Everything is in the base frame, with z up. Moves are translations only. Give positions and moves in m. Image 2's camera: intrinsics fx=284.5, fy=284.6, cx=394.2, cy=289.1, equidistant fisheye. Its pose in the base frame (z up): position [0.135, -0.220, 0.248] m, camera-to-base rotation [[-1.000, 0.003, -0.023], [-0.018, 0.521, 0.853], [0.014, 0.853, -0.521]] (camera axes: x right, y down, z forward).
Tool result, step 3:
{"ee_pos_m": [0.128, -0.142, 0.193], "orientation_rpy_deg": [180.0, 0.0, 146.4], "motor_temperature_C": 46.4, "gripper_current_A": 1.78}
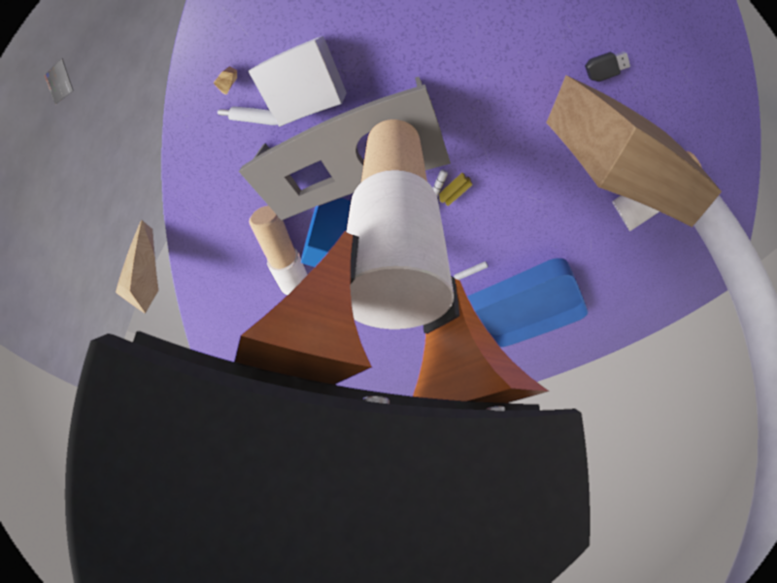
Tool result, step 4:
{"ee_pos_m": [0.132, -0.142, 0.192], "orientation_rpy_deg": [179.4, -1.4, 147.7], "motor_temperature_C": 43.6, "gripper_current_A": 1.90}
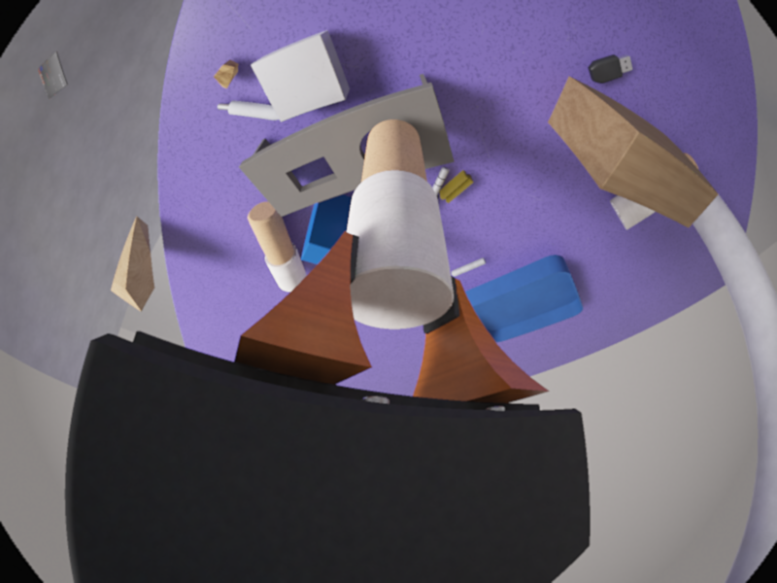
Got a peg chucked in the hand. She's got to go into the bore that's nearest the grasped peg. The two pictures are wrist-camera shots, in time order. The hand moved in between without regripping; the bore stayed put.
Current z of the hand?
0.192

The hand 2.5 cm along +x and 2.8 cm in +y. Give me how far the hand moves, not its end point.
[0.025, 0.028, 0.000]

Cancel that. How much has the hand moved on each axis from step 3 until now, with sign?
[0.004, 0.000, -0.001]
